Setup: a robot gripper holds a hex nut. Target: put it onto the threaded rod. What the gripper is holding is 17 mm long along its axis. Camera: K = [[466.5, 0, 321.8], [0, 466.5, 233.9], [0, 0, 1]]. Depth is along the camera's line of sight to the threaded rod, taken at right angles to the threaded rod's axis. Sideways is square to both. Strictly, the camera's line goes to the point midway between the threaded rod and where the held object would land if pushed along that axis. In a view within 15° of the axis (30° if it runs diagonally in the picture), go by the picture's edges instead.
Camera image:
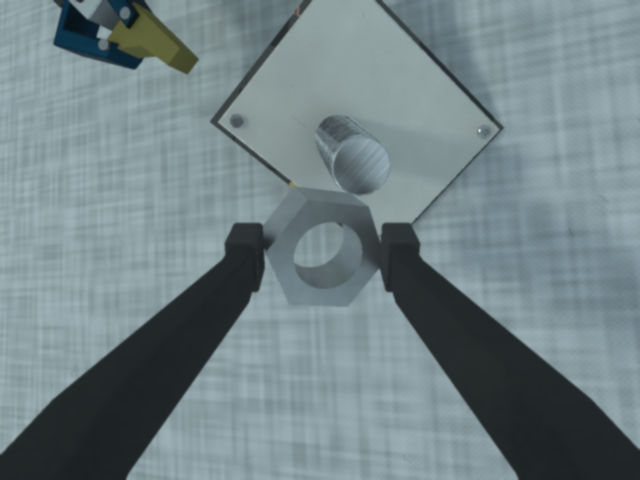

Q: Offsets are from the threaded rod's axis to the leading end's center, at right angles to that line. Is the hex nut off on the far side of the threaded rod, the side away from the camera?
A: Yes
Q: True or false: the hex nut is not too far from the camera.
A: False
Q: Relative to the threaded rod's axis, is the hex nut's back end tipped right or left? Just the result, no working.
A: Right
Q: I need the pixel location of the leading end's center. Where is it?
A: (313, 237)
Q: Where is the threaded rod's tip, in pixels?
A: (361, 167)
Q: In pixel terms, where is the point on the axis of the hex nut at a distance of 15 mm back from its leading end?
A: (326, 253)
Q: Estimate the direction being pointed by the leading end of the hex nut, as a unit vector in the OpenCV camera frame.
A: [-0.28, -0.32, 0.91]
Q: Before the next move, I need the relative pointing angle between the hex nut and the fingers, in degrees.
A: 17°
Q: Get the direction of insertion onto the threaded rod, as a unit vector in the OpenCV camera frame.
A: [-0.11, -0.36, 0.93]
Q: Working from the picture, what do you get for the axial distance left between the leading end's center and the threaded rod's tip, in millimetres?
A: 4.0 mm
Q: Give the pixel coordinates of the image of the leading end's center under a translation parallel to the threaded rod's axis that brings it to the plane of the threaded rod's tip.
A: (312, 233)
